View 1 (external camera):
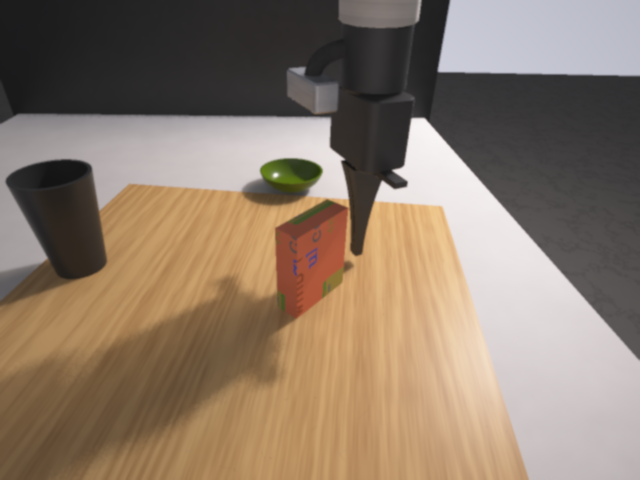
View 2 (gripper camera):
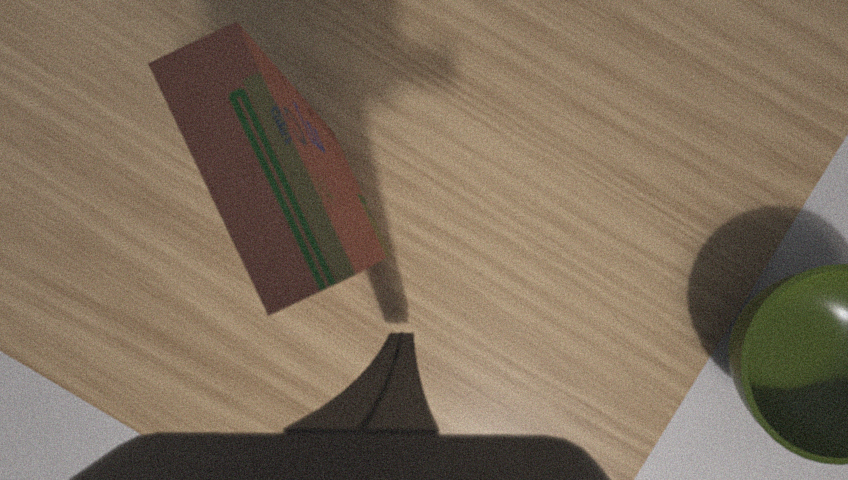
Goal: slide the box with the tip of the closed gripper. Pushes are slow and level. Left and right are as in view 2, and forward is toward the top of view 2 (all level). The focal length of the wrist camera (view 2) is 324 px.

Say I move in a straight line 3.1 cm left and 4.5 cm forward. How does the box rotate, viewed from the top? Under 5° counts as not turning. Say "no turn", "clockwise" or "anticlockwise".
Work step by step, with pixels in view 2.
The push goes from [402, 340] to [338, 246].
In view 2, it goes mostly up.
The center of mass is at [312, 192]. Projected to the push's height, it's at [336, 201].
The push's line passes left of the center of mass.
Pushing up, left of the center of mass, turns it clockwise.
Answer: clockwise
